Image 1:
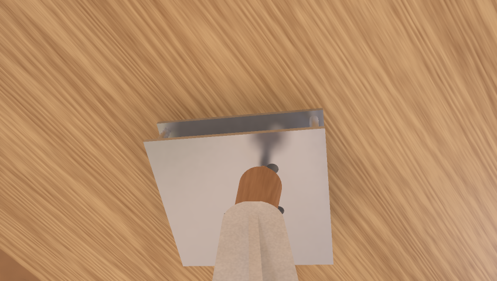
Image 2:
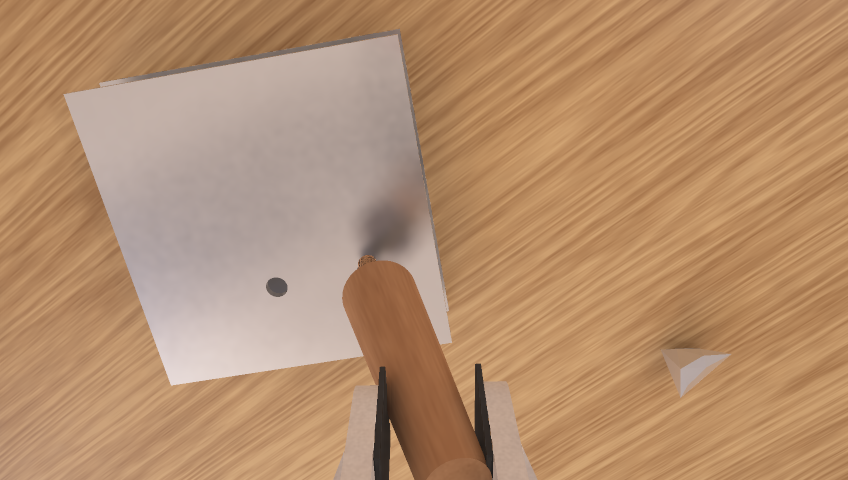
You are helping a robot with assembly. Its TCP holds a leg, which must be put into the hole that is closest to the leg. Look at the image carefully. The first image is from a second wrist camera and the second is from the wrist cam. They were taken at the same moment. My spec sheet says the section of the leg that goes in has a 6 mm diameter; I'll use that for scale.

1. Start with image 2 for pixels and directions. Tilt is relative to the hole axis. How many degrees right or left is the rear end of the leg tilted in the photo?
13° right.
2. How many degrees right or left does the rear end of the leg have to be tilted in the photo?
13° left.
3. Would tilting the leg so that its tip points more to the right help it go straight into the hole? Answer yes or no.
yes
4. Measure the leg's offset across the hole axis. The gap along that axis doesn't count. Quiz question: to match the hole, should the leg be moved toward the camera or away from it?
Away from it
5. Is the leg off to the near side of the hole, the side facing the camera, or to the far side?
near
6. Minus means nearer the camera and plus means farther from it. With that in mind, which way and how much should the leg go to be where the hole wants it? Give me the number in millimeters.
+5 mm
